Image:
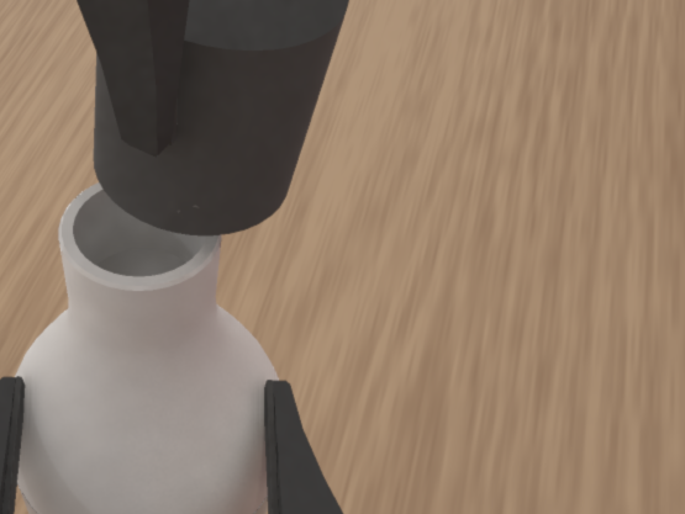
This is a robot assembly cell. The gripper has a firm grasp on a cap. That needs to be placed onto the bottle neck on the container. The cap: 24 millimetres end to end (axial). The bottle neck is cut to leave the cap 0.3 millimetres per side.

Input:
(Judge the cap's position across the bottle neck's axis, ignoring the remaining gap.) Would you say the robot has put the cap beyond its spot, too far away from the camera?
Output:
Yes

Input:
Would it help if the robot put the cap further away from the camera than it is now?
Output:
No

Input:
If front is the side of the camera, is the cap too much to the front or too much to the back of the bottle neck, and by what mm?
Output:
Too much to the back, 7 mm.

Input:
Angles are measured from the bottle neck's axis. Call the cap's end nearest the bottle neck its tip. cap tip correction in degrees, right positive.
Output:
6.0

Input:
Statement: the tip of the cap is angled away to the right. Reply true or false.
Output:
false

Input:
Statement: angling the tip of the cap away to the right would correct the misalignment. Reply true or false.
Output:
true

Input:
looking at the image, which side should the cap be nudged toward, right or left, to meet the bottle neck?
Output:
left
